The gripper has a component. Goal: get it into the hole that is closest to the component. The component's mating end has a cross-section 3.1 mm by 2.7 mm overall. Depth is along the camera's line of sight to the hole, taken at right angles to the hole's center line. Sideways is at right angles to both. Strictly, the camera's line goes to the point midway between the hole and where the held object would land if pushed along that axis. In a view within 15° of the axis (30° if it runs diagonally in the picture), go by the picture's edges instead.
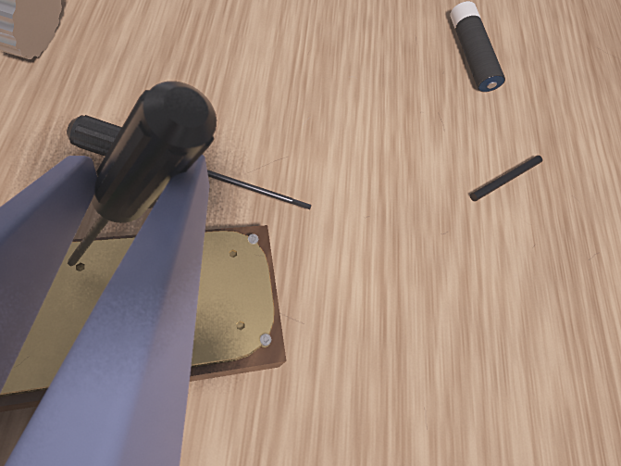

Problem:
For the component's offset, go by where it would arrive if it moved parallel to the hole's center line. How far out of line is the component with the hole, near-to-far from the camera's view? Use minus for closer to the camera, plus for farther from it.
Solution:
-1.0 mm

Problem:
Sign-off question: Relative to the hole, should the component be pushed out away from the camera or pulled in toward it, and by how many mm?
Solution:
Out away from the camera, 1.0 mm

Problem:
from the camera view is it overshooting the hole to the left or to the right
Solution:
to the left

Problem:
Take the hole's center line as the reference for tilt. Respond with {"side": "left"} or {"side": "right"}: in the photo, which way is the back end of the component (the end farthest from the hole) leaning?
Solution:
{"side": "right"}

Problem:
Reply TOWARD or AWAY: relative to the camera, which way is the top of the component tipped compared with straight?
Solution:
TOWARD

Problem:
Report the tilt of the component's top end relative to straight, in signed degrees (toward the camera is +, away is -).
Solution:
+13°
